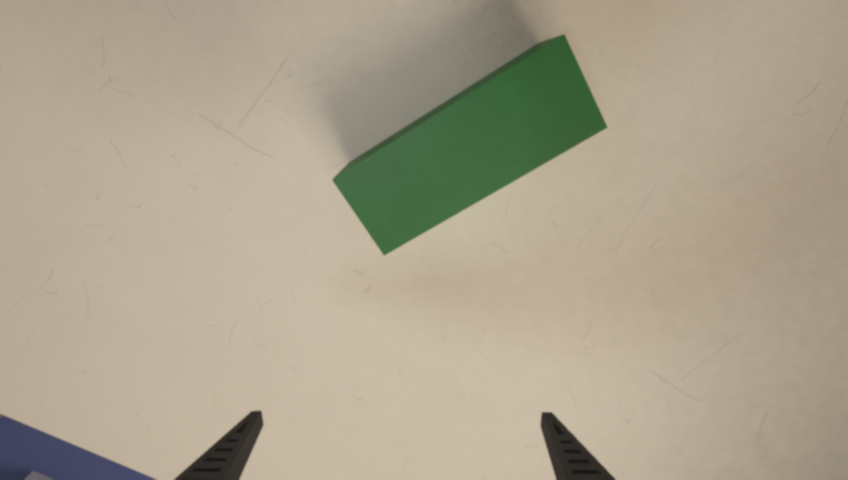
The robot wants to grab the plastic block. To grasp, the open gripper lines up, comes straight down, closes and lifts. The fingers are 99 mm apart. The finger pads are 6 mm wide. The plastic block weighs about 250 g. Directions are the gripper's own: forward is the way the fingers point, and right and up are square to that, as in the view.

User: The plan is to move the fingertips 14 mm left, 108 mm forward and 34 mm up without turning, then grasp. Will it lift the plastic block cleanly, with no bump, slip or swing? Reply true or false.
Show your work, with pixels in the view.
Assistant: Open fingertips: [296, 231] and [474, 231]
Their height above the table: 28 mm
Way in: clear.
The fingers overlap it by 20 mm from their tips.
They meet a corner or a slope.
That's too steep for friction to hold.
Answer: false
